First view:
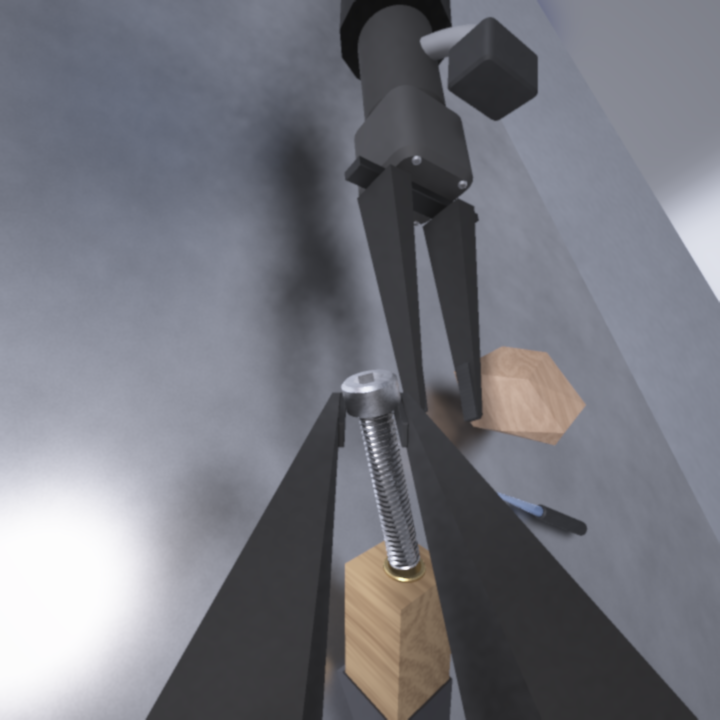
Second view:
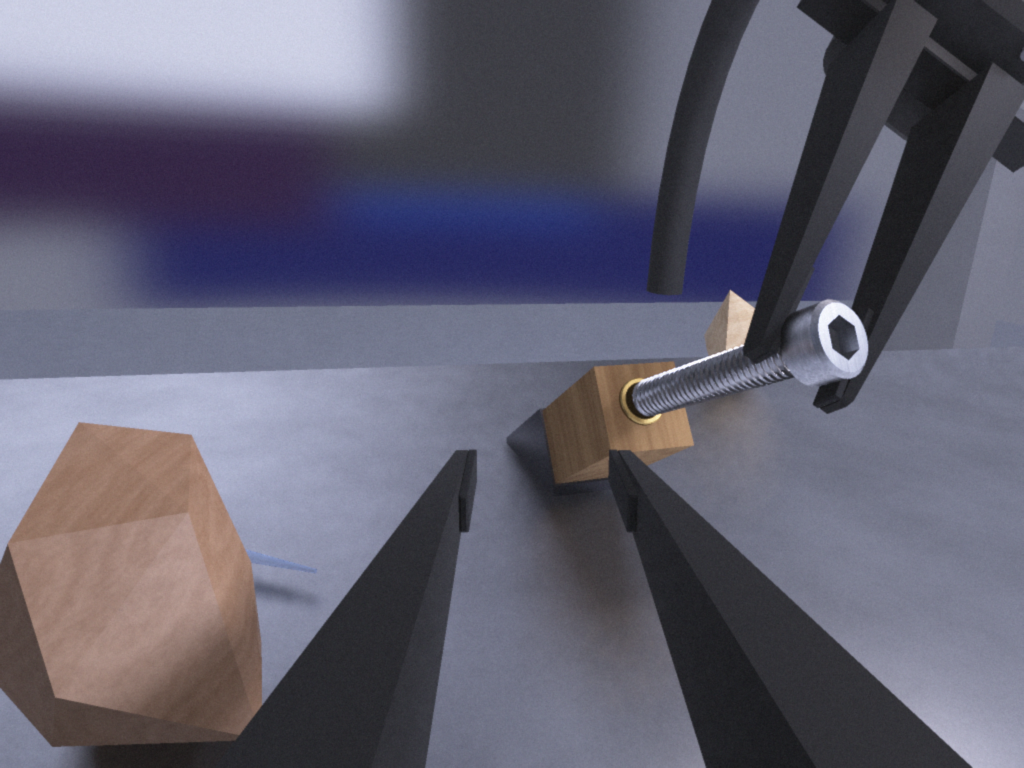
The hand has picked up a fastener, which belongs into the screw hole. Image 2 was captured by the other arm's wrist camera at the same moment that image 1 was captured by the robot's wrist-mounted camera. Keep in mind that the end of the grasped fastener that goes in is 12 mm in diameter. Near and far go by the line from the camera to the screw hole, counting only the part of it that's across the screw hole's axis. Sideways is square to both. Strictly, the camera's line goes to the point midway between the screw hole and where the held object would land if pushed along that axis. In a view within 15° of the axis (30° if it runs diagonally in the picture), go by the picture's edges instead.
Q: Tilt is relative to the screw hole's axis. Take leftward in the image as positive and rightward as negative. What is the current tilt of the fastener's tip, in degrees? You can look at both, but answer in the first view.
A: -11°
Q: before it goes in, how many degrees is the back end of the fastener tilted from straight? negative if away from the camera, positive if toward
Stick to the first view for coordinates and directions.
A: +3°
